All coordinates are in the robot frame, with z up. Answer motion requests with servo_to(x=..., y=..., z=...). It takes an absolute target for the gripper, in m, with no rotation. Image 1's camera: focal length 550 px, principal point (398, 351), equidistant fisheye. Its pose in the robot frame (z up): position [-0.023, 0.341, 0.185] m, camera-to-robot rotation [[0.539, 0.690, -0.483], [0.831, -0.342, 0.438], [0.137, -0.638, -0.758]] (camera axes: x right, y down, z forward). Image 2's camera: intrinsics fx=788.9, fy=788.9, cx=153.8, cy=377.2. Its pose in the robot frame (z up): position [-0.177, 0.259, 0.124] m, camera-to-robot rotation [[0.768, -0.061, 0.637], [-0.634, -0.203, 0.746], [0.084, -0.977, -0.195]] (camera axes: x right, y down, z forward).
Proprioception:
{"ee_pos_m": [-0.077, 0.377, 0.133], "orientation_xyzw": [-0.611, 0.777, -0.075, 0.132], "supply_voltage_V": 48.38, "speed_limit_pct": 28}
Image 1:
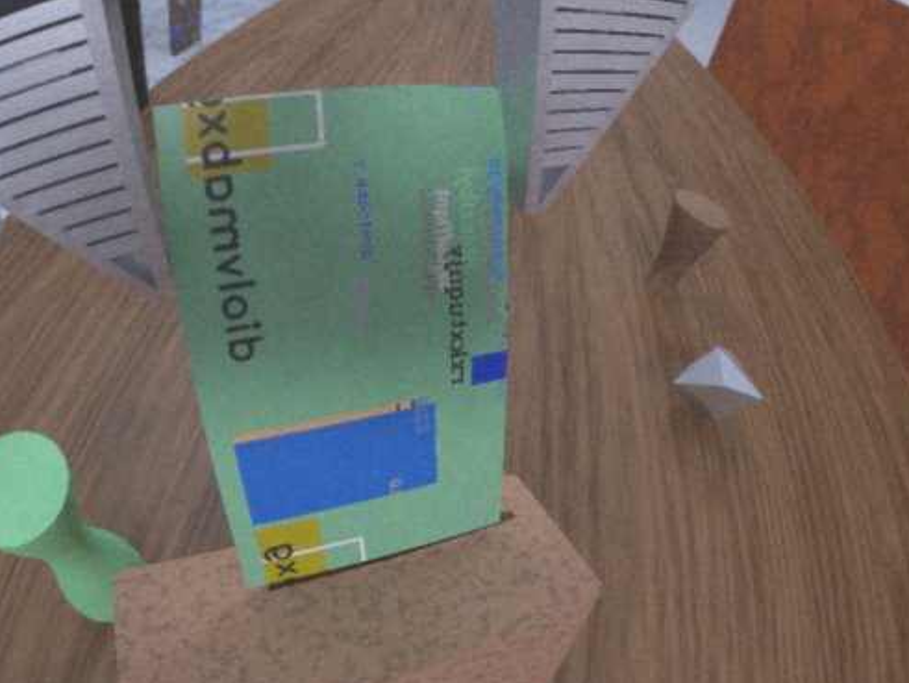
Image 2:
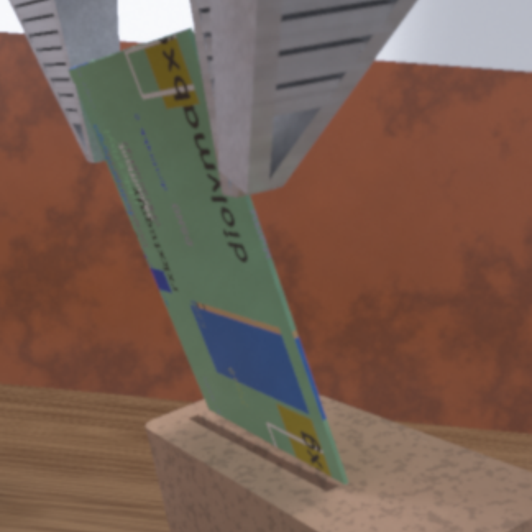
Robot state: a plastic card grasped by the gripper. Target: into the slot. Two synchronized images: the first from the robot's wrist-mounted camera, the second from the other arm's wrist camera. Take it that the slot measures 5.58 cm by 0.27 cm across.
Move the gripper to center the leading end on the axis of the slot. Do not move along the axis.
servo_to(x=-0.077, y=0.382, z=0.132)
